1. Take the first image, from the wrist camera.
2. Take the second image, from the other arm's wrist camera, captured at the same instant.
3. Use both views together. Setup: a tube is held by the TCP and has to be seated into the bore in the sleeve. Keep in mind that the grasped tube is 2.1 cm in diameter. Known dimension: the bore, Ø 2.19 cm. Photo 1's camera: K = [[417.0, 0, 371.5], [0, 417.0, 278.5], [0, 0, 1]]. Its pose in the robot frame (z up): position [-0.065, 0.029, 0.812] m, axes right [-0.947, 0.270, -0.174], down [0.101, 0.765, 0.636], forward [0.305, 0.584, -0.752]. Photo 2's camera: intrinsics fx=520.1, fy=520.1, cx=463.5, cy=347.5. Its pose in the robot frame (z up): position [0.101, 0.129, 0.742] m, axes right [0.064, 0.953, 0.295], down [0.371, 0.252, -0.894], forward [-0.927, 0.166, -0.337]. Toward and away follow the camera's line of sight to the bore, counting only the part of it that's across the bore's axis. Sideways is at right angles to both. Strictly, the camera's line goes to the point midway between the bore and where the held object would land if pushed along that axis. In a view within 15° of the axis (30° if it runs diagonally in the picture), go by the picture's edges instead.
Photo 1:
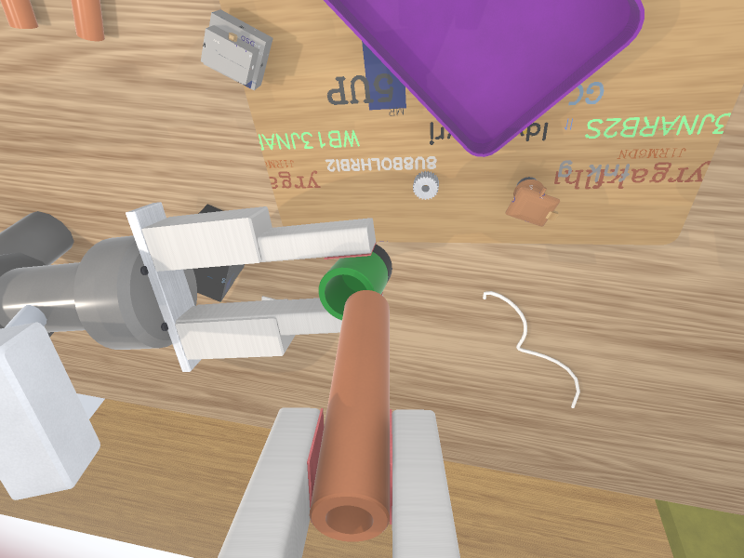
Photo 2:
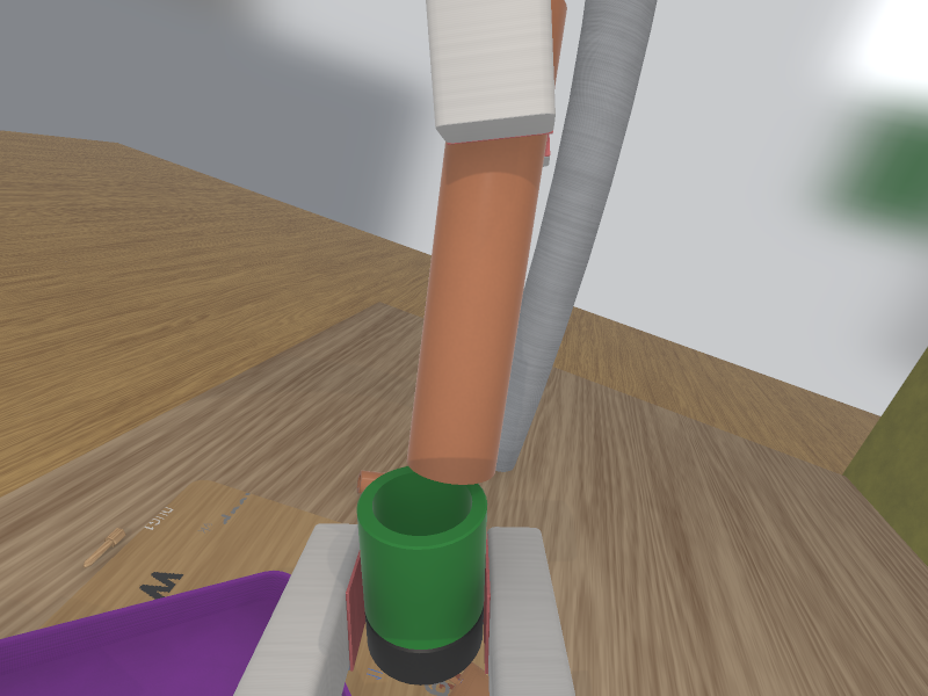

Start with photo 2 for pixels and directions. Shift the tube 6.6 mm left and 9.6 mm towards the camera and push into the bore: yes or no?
No. Tilt the tube's back end 8° left and 11° towards the camera, pivoting on its tip. Then make that move, and push it straight in.
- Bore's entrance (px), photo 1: (346, 295)
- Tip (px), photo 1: (366, 309)
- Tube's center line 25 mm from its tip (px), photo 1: (364, 342)
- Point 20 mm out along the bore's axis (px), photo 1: (332, 315)
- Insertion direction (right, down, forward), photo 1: [0.24, -0.39, 0.89]
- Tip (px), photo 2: (451, 464)
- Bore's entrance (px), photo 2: (422, 500)
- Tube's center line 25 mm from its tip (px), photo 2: (465, 361)
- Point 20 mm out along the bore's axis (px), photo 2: (420, 420)
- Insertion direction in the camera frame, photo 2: [-0.01, 0.93, 0.37]
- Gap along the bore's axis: 2.8 mm
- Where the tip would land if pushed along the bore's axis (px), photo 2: (451, 474)
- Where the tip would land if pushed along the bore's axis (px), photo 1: (368, 306)
